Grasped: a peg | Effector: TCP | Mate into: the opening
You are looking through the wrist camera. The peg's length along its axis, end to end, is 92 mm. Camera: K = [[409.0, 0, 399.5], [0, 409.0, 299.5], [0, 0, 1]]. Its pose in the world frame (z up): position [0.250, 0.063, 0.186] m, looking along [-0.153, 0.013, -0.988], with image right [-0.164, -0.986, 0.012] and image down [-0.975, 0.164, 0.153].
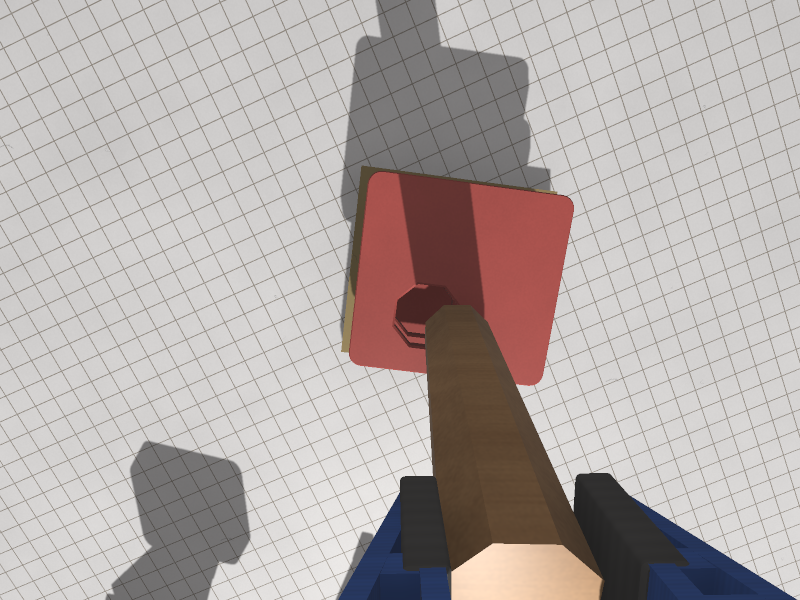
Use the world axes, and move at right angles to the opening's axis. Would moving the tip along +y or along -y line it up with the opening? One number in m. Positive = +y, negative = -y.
0.0090
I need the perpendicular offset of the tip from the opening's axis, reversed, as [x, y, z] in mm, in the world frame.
[7.3, 9.0, 0.0]
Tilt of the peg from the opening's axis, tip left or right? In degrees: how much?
3 deg right
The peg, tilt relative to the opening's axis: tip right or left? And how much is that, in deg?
3 deg right
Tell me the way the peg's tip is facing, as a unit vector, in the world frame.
[0.17, -0.07, -0.98]
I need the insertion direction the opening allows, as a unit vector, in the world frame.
[0.00, 0.00, -1.00]
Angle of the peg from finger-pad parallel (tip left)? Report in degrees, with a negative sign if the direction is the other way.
-3
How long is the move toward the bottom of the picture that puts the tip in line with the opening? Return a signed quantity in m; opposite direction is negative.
-0.0057
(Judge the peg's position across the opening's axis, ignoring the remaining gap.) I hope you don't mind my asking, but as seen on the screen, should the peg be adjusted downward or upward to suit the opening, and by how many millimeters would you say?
Upward, 5.7 mm
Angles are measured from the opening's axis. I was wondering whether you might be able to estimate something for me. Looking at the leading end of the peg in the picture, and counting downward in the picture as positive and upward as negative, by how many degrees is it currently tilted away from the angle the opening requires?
-10°
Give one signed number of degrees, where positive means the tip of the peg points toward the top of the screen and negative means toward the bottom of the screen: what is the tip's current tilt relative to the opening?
10
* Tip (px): (456, 334)
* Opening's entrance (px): (427, 316)
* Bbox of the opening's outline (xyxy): [394, 284, 459, 348]
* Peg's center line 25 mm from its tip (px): (464, 368)
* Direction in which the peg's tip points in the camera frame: [0.03, -0.33, 0.94]
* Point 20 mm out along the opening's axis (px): (432, 329)
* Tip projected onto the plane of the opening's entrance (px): (455, 332)
